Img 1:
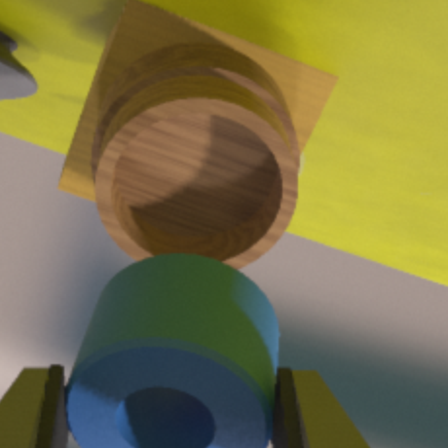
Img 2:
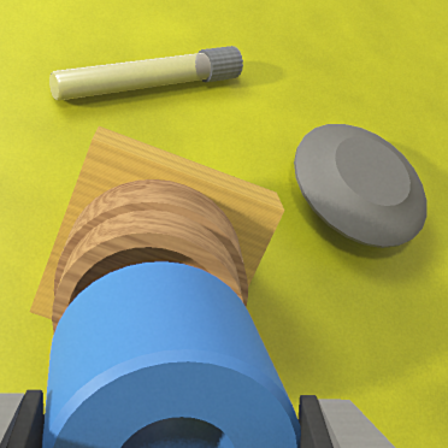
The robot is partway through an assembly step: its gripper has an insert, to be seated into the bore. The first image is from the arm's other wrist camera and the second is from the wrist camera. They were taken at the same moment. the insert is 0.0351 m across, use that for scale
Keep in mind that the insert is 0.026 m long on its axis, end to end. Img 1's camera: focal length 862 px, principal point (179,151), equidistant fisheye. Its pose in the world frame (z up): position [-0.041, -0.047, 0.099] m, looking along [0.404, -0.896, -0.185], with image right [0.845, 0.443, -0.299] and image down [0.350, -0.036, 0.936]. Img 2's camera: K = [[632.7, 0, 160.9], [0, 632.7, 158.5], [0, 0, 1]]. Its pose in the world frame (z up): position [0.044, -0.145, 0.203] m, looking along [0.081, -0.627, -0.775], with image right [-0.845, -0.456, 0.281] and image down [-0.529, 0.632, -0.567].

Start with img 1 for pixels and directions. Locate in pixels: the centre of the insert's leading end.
(185,332)
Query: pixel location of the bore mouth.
(196,193)
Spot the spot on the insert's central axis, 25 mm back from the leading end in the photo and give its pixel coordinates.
(165,422)
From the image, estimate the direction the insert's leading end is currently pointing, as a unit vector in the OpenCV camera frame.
[0.13, -0.42, 0.90]
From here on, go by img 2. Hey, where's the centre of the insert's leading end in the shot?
(154,355)
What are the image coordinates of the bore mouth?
(148,322)
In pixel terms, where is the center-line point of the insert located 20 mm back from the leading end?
(169,439)
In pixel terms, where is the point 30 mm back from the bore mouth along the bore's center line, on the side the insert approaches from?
(141,412)
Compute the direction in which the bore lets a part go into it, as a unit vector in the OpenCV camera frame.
[0.02, -0.29, 0.96]
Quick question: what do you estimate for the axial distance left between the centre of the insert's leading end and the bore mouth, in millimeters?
32 mm
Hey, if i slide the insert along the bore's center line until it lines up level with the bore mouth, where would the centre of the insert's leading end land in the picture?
(159,270)
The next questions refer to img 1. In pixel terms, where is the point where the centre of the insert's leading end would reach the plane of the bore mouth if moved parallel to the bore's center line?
(184,243)
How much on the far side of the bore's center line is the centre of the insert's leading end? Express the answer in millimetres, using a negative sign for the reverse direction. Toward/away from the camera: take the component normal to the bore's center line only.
13
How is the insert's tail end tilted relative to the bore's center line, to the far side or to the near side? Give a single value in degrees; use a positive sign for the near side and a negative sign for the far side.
0.6
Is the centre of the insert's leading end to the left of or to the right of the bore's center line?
Left
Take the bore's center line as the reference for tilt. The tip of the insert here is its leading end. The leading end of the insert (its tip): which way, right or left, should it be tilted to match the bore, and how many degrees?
Left, 7.8°
